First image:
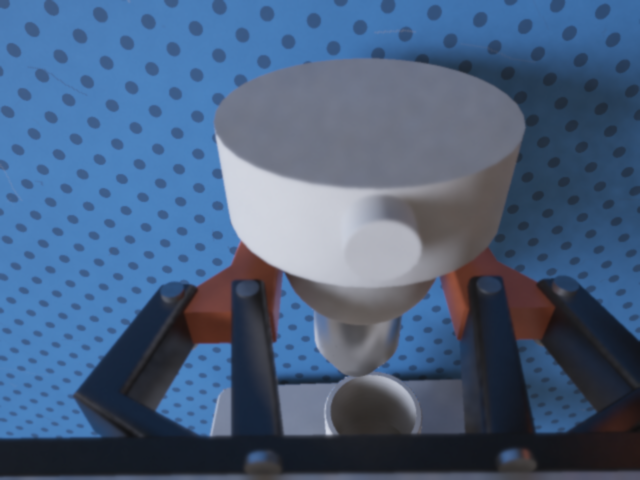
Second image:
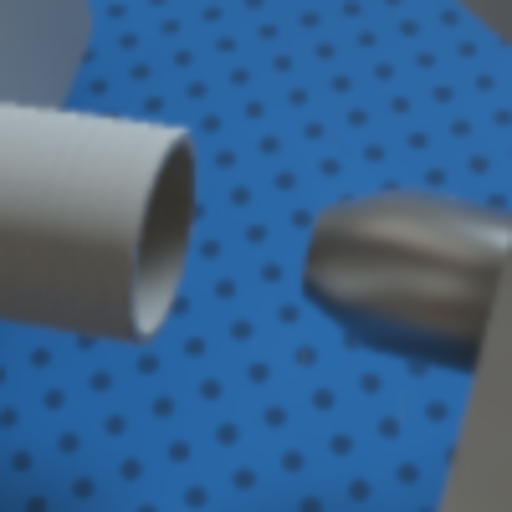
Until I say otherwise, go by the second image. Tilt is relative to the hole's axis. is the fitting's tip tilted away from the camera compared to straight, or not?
yes
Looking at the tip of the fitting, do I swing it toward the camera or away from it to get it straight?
Toward
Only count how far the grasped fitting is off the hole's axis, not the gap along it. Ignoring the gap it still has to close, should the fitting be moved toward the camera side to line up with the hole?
Yes
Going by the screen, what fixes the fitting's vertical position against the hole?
Bring it lower
